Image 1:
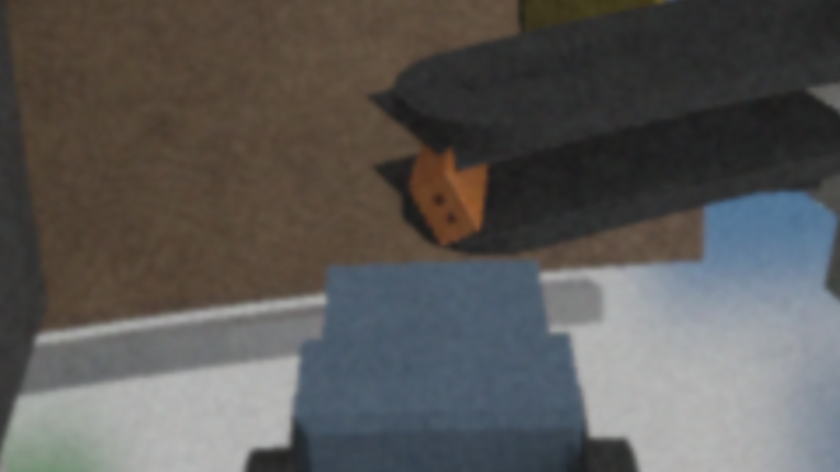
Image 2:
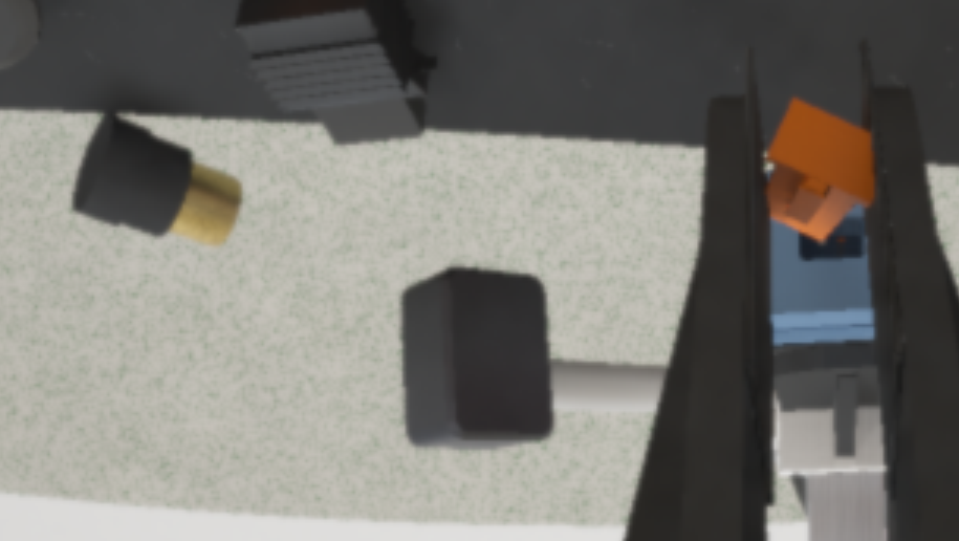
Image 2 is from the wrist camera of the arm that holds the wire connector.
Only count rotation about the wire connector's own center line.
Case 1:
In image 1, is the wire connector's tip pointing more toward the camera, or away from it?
Toward

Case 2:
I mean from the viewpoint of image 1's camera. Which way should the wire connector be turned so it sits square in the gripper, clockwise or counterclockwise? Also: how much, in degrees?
27° clockwise

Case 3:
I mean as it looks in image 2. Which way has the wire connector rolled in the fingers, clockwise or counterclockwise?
Clockwise
